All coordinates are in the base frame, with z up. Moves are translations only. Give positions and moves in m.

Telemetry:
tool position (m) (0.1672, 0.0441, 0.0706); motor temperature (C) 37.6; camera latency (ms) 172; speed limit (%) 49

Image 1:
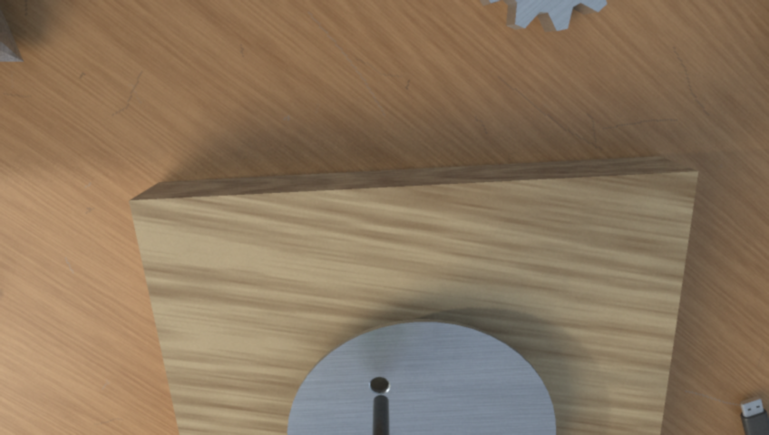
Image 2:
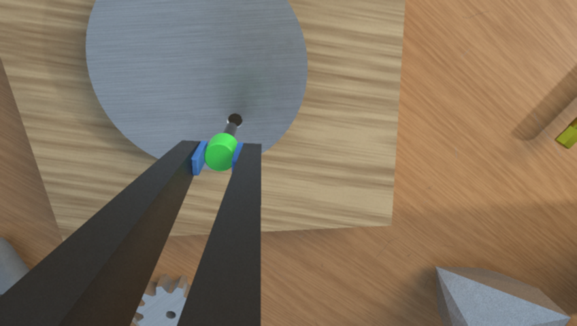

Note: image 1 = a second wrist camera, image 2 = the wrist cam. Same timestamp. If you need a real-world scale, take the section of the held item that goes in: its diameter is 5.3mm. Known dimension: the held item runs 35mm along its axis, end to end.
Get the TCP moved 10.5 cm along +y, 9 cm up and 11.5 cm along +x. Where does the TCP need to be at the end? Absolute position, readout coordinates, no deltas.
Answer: (0.2822, 0.1491, 0.1606)
